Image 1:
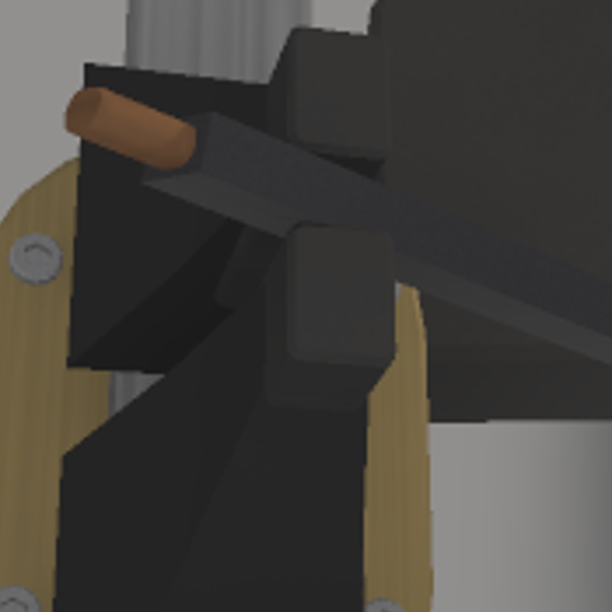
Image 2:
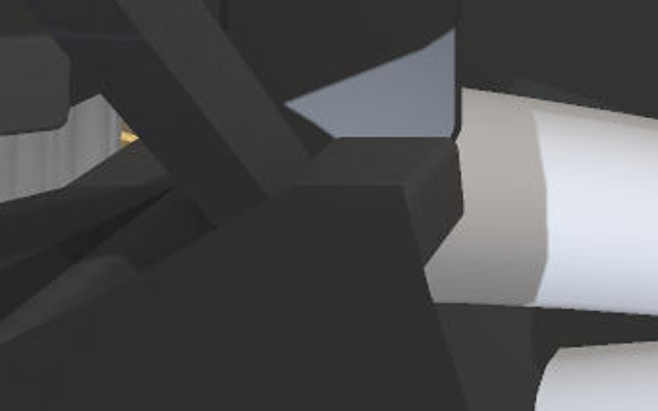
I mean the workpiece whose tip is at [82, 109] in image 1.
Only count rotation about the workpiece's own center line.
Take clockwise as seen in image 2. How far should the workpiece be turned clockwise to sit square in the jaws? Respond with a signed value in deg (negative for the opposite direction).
15.3
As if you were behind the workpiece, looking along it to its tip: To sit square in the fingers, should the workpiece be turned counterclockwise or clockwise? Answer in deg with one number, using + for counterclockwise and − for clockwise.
-15.3
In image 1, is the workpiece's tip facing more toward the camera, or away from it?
toward
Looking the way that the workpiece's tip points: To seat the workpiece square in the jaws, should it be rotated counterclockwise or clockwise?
clockwise
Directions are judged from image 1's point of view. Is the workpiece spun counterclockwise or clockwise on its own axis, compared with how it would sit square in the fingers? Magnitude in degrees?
15.3° clockwise
